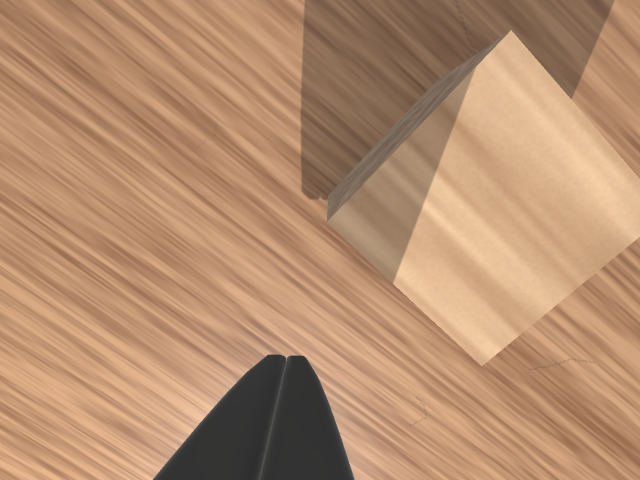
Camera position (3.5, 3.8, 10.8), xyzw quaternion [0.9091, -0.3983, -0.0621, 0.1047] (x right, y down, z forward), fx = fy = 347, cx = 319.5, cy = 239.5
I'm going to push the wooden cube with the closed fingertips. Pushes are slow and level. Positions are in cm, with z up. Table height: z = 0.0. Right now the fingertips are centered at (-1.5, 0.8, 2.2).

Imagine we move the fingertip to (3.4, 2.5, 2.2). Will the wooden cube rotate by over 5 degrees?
Yes.
